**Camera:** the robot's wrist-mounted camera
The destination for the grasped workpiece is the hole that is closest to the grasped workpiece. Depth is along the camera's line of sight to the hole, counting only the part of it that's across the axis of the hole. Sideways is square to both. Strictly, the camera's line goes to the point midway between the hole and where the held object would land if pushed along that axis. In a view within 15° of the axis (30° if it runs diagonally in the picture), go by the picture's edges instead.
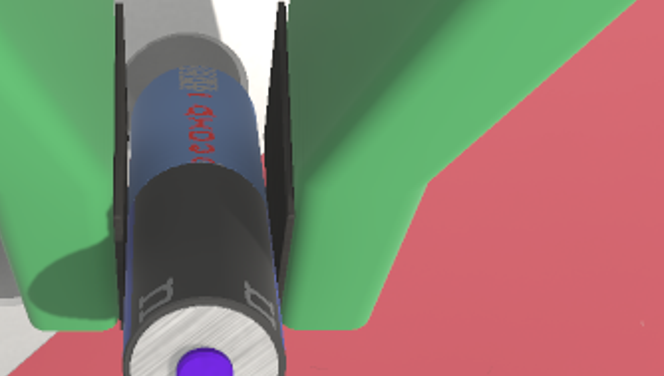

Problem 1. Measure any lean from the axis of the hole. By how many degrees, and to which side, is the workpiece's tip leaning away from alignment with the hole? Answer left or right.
8 degrees, right
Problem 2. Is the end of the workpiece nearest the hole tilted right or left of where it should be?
right
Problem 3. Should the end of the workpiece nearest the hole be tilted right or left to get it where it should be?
left
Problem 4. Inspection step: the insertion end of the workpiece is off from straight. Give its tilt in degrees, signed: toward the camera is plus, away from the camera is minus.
-7°
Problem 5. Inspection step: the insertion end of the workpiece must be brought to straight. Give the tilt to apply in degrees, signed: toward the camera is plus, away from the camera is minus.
7°
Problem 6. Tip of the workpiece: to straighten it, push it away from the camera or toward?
Toward
